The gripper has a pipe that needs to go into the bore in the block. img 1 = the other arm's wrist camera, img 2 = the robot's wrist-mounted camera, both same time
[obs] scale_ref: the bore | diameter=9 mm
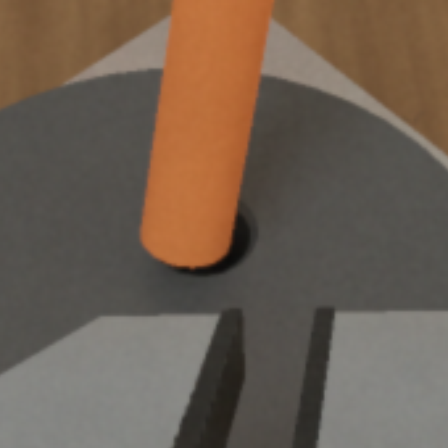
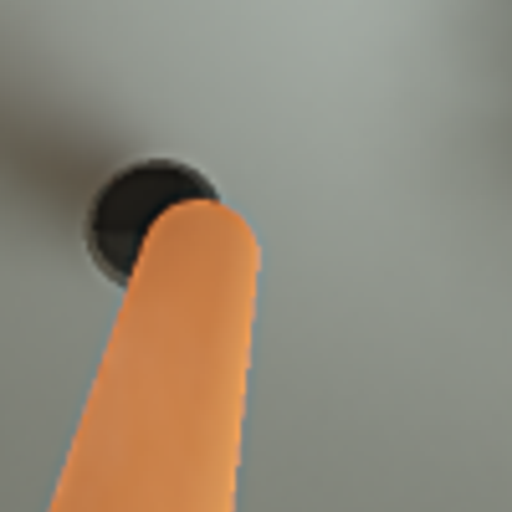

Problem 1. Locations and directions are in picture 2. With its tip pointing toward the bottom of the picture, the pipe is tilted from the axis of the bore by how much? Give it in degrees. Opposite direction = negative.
+11
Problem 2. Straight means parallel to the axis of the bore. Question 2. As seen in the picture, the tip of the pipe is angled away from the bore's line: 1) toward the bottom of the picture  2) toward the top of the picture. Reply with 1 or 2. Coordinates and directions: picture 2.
1
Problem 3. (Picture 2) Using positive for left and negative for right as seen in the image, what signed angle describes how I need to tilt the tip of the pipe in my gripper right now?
14°
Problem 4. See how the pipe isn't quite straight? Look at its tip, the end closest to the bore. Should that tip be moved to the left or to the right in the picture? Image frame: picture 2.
Left
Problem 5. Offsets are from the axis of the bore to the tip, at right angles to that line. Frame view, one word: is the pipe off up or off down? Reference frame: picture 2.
down
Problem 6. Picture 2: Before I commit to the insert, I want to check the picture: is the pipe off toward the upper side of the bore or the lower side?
It's off toward the lower side in the picture.
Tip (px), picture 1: (185, 237)
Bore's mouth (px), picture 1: (204, 233)
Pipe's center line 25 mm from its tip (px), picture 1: (220, 17)
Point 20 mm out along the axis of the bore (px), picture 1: (189, 99)
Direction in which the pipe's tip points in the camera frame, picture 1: [-0.19, 0.81, 0.55]
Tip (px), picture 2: (200, 257)
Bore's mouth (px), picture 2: (154, 226)
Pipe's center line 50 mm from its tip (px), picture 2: (169, 396)
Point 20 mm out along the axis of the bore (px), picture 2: (213, 321)
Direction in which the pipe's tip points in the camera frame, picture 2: [0.00, -0.17, 0.98]
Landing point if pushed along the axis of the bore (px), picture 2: (191, 243)
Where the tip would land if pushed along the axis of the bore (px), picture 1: (187, 256)
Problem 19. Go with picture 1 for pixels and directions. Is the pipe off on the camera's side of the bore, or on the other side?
the camera's side
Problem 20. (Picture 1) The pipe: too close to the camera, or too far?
Too close
